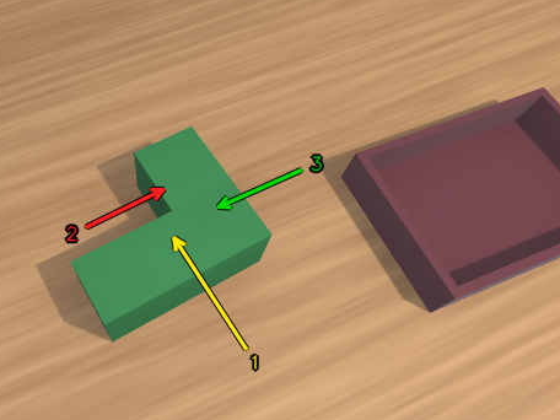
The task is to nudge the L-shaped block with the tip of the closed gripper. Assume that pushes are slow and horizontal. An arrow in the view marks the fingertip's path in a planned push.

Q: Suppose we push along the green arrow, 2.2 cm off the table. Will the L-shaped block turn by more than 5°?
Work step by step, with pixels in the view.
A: The push goes from [300, 170] to [219, 206].
In the view, it goes mostly left.
The center of mass is at [175, 236]. Projected to the push's height, it's at [175, 226].
The push's line passes through the center of mass.
Pushing left, through the center of mass, slides it with almost no turn.
Answer: No
